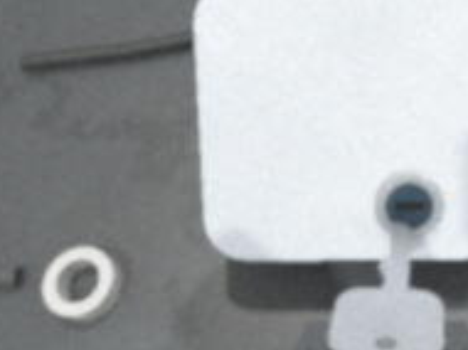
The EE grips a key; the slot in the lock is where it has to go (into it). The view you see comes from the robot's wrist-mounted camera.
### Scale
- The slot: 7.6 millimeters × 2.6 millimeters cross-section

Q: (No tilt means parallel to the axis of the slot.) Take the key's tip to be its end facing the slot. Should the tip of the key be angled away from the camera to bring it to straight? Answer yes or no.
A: yes
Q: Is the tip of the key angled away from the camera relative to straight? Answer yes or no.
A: no
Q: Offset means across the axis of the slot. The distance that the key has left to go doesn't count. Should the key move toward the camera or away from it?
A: toward
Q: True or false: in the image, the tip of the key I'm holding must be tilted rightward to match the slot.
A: False
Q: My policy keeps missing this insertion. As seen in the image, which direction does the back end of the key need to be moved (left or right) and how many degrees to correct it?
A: Right, 5.6 degrees
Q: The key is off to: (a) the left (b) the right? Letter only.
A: a
